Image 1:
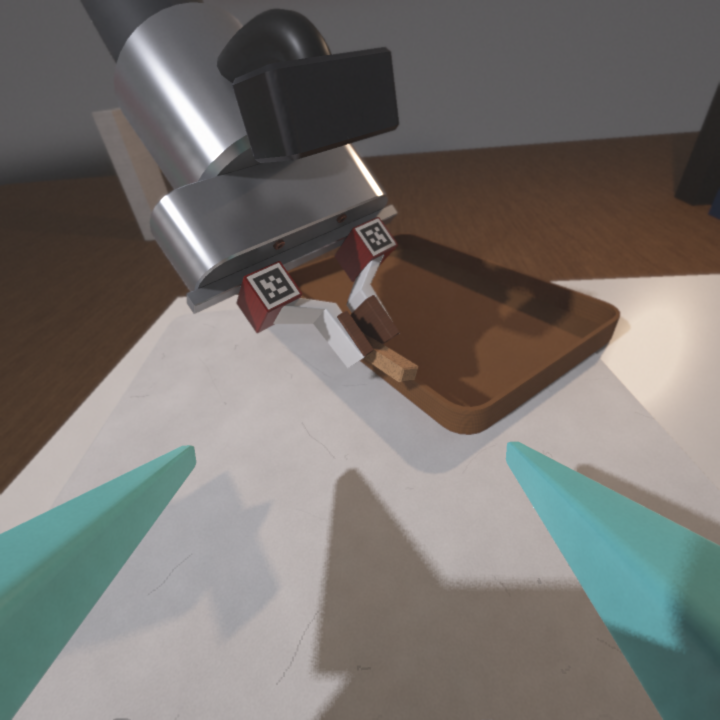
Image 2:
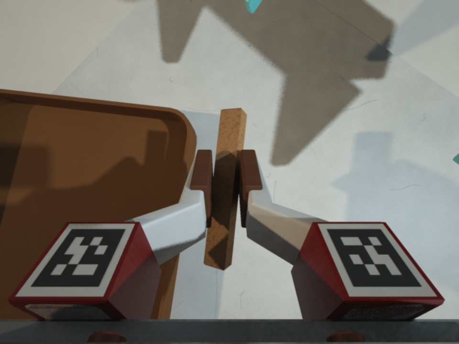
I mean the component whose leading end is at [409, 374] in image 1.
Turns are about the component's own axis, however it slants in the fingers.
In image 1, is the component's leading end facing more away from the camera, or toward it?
Toward
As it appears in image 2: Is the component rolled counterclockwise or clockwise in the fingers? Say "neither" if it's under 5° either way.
Counterclockwise
